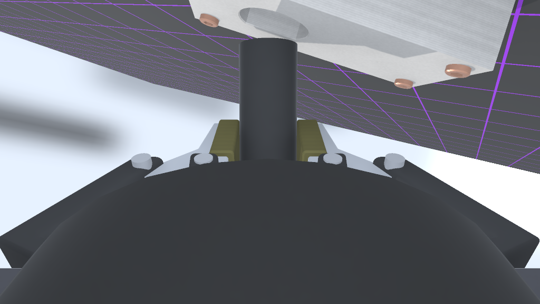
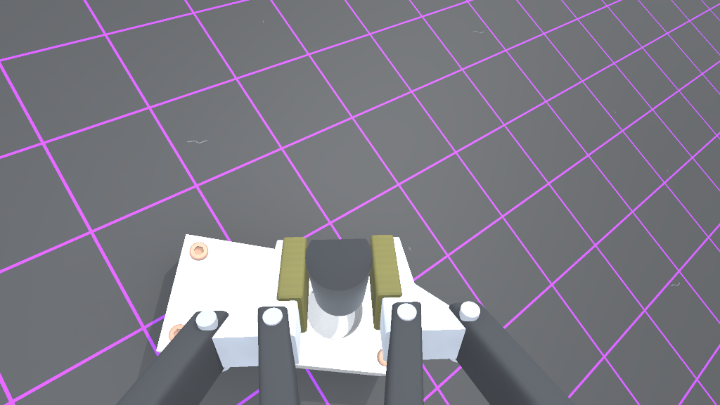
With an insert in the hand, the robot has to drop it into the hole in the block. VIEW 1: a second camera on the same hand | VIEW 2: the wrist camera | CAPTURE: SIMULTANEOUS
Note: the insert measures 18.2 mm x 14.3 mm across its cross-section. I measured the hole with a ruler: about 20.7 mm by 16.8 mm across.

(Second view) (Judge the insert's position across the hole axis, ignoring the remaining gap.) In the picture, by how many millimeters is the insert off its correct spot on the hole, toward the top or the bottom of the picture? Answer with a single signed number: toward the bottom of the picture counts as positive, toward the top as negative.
-5.9 mm

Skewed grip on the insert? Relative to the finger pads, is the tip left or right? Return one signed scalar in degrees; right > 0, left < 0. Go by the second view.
0

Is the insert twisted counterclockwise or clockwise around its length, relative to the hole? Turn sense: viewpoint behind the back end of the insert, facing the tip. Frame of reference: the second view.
Counterclockwise

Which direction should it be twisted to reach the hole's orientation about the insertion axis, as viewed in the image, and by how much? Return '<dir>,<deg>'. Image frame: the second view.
clockwise,7

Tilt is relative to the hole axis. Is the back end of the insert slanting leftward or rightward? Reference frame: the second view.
It slants leftward.
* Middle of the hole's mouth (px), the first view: (273, 25)
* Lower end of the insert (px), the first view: (268, 45)
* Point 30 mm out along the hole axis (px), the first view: (246, 125)
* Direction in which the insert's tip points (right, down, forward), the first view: [0.00, -1.00, -0.09]
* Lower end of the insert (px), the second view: (339, 290)
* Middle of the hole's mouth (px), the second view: (335, 308)
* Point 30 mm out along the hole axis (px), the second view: (361, 293)
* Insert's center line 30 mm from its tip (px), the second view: (339, 267)
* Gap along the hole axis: 4.5 mm
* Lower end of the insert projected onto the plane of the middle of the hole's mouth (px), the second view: (336, 292)
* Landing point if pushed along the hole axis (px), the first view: (272, 31)

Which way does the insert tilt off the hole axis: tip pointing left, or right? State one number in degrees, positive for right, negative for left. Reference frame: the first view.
-16

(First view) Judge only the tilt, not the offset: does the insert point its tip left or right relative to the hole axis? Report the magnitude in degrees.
Left, 16°
